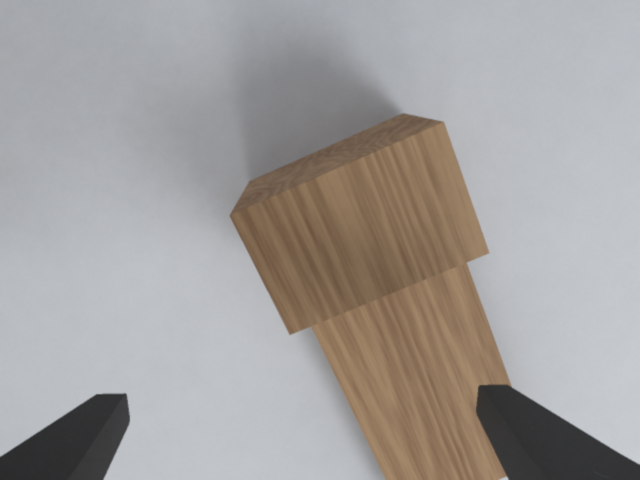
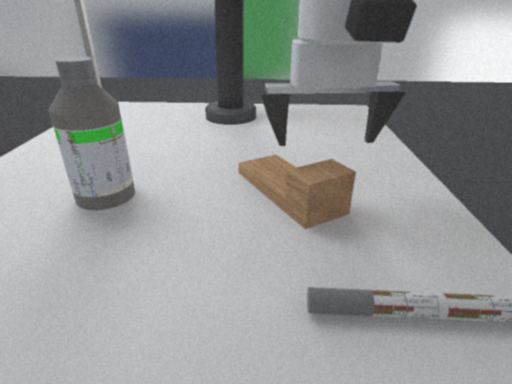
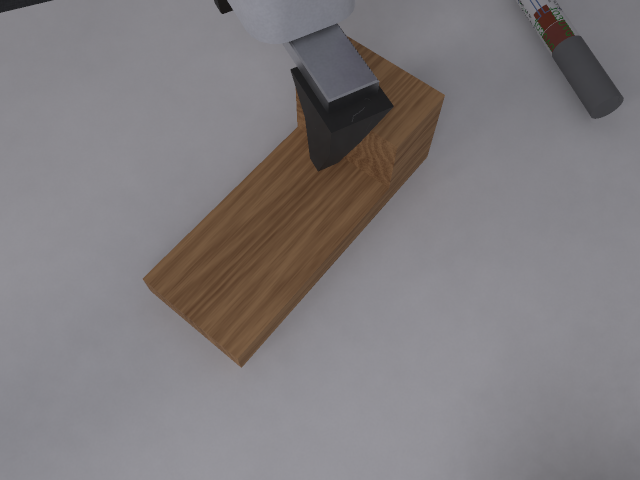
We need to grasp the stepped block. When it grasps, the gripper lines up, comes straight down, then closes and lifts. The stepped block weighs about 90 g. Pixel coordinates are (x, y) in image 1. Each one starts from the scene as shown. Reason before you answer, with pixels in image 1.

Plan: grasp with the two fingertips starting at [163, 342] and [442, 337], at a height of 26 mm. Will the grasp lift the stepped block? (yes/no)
Way in: clear.
Between the pads: nothing. They close 8 mm to the side of it.
Answer: no

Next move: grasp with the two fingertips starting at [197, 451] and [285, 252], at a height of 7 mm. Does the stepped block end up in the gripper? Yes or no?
Way in: a finger hits the stepped block at [269, 294].
Answer: No
